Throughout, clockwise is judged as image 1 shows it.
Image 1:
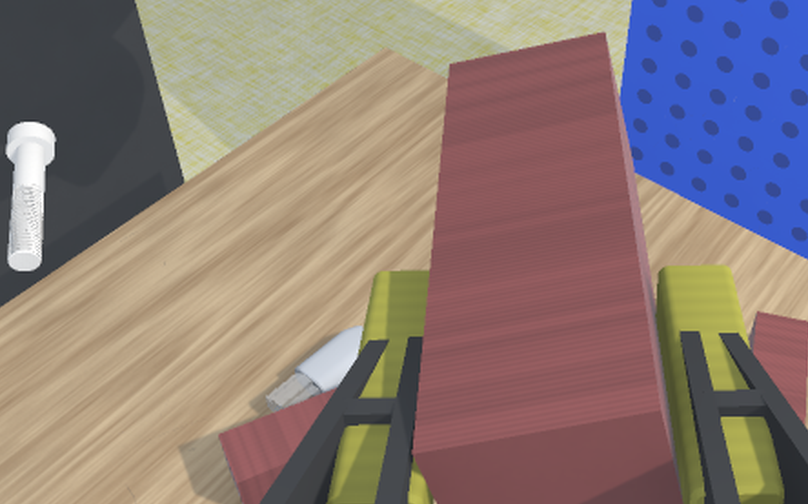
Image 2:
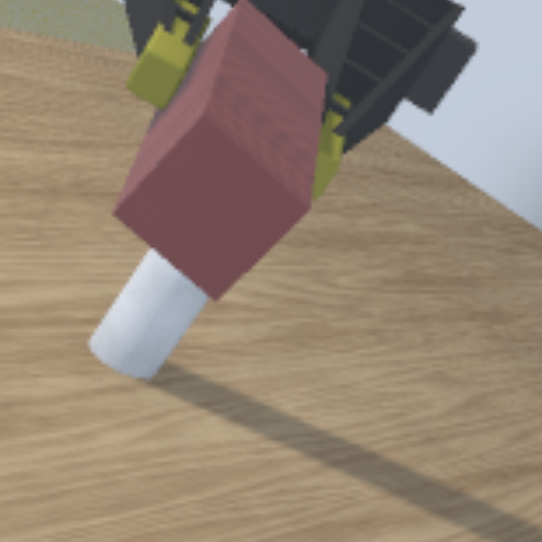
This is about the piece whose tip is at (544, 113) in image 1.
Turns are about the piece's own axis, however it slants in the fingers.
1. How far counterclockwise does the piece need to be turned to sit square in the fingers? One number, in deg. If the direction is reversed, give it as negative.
-11.9
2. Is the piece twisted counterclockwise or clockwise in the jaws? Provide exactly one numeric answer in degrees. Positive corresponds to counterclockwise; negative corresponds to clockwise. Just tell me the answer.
11.9
